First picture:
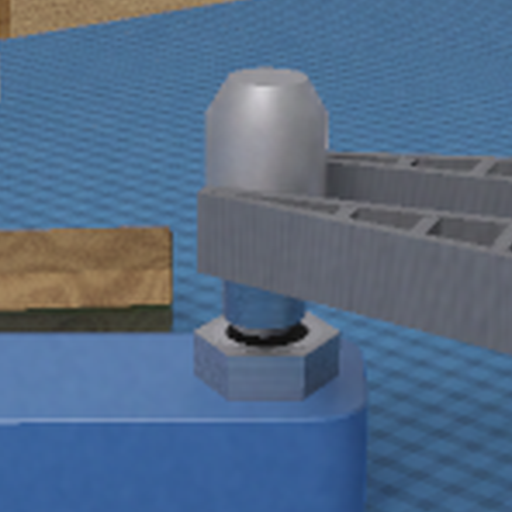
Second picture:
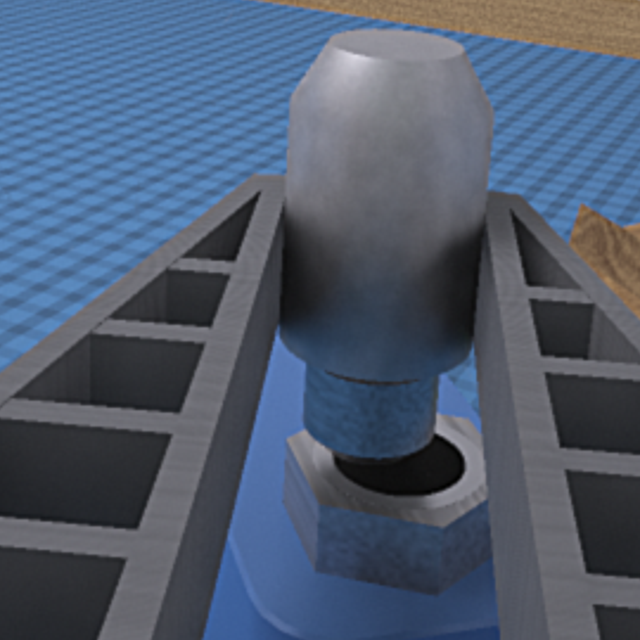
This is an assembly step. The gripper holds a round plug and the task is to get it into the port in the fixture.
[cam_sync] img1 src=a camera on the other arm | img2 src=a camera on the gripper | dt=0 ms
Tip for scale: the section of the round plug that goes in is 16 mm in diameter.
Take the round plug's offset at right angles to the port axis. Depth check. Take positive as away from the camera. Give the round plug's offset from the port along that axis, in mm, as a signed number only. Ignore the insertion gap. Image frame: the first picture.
-4.0

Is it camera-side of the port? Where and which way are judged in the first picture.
Yes.

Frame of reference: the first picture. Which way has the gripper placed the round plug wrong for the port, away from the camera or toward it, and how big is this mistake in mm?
Toward the camera, 4.0 mm.
